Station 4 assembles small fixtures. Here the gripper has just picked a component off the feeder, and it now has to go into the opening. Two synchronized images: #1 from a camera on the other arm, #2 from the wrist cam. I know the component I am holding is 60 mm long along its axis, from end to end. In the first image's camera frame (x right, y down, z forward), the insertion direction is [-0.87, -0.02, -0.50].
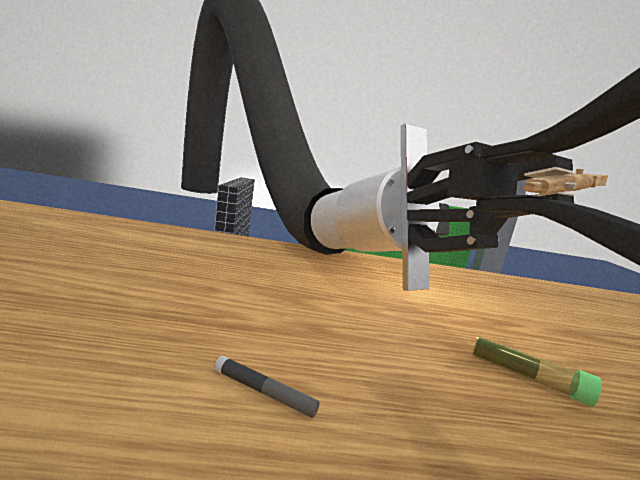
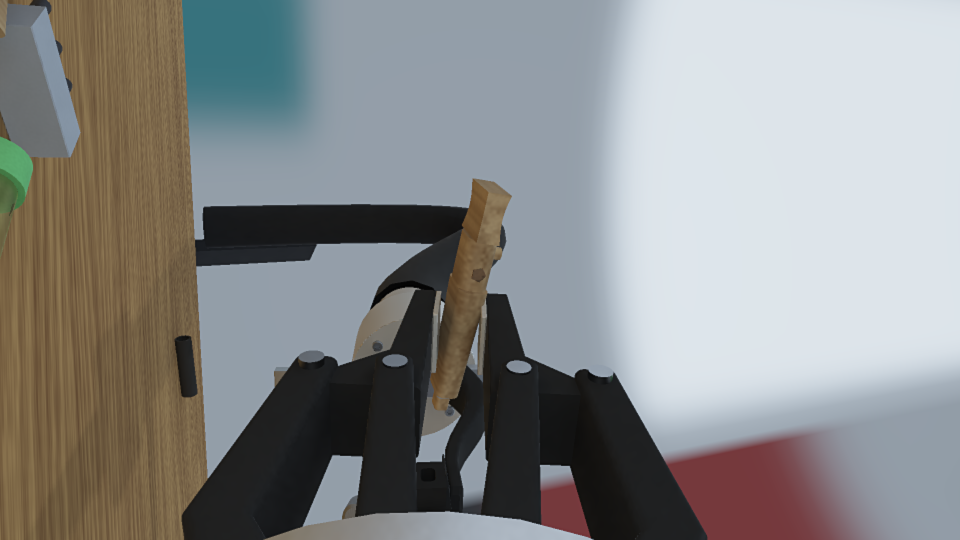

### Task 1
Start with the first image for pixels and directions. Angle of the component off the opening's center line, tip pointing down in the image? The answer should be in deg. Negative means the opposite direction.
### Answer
9
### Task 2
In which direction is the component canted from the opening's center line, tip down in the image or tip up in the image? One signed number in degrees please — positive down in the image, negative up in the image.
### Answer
9
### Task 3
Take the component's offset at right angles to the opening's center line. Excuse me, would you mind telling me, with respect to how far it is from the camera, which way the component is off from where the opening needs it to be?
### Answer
Too far from the camera
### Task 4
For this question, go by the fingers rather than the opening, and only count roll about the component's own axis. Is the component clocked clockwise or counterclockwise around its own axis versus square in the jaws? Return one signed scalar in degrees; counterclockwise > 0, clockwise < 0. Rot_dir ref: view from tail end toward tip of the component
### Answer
17
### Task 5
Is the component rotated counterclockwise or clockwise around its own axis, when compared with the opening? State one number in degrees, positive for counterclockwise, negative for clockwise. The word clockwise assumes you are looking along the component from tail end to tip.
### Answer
9
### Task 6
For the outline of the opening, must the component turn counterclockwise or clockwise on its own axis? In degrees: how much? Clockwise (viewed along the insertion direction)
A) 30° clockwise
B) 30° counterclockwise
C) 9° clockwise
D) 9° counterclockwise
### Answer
C
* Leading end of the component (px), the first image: [529, 187]
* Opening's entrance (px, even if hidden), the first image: [503, 185]
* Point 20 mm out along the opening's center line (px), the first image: [530, 189]
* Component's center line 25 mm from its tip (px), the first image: [558, 183]
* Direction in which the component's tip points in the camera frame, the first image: [-0.86, 0.14, -0.49]
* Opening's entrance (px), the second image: [428, 474]
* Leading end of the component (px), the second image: [439, 405]
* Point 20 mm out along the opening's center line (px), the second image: [430, 415]
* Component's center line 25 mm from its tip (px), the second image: [459, 321]
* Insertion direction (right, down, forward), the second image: [-0.06, 0.93, 0.35]
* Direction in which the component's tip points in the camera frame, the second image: [-0.22, 0.92, 0.32]
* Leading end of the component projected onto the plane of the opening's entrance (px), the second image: [435, 484]
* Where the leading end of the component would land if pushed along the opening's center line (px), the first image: [494, 180]
